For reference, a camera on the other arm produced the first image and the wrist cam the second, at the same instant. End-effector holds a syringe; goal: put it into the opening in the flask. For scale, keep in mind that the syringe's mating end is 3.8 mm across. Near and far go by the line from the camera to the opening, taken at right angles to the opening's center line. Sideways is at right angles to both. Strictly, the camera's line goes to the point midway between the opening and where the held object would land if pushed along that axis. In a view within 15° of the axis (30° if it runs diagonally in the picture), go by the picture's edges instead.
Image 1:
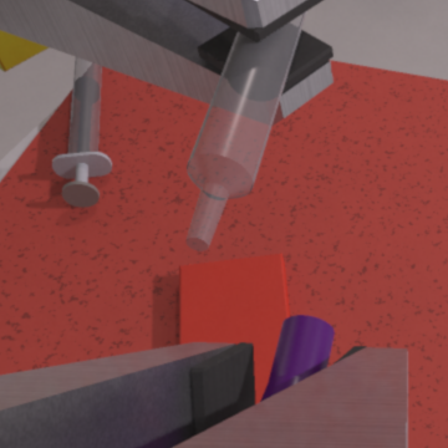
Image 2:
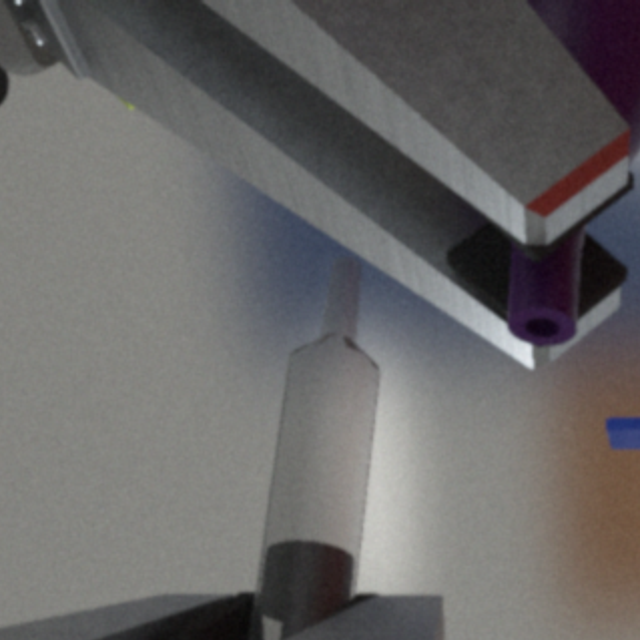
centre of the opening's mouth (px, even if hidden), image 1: [308, 329]
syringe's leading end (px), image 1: [197, 244]
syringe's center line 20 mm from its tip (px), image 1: [231, 144]
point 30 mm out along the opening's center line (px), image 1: [338, 194]
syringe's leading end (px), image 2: [347, 265]
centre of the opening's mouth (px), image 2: [542, 327]
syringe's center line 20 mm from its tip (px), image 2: [327, 424]
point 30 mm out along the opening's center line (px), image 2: [528, 558]
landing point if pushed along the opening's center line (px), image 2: [347, 263]
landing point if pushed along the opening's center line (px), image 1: [196, 245]

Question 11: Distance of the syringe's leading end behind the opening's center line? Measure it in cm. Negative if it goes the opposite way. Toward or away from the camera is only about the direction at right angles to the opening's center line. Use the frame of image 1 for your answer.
-1.5

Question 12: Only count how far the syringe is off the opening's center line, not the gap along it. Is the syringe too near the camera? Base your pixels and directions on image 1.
Yes

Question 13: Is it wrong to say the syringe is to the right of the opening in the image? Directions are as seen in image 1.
Yes

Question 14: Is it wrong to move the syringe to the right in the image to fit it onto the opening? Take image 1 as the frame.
No

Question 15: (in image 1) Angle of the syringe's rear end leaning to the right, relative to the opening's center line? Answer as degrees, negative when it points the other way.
0

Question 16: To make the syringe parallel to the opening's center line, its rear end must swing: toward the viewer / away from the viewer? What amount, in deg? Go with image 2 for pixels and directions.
0 degrees
